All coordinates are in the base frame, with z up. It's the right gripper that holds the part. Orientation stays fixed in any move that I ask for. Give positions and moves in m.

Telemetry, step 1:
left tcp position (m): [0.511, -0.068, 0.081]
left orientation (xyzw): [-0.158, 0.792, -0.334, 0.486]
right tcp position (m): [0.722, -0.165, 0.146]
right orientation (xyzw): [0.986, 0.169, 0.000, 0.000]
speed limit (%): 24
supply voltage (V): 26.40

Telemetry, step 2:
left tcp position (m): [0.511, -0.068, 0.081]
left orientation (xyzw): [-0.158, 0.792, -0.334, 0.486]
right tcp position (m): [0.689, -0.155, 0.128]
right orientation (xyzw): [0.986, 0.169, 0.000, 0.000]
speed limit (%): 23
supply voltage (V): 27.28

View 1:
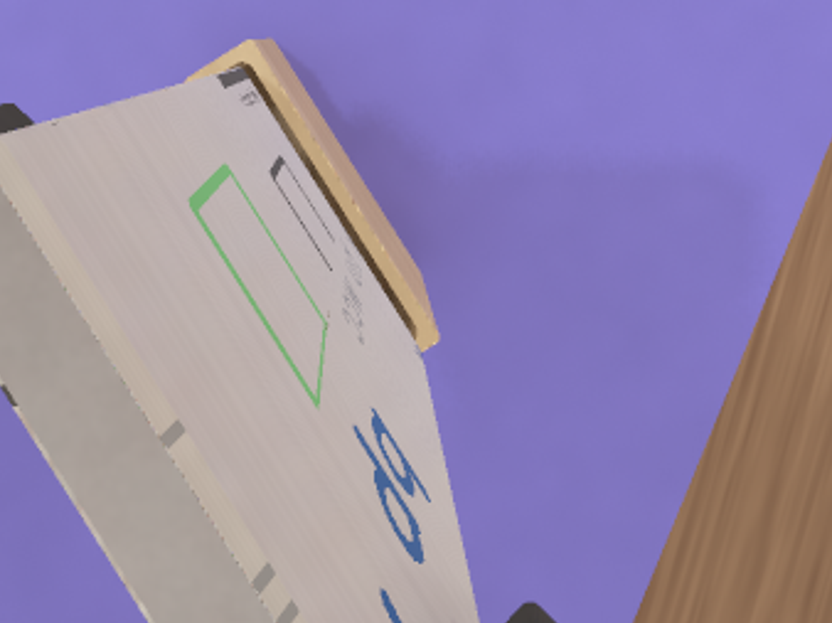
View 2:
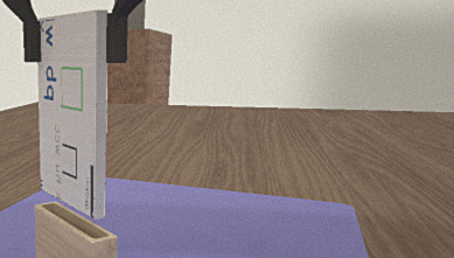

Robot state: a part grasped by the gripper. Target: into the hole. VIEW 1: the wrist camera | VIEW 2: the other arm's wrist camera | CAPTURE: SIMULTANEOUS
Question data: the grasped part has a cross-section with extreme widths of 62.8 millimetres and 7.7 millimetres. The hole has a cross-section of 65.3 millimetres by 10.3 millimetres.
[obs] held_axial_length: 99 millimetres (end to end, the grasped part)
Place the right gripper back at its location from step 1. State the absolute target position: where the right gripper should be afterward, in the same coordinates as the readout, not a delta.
[0.722, -0.165, 0.146]
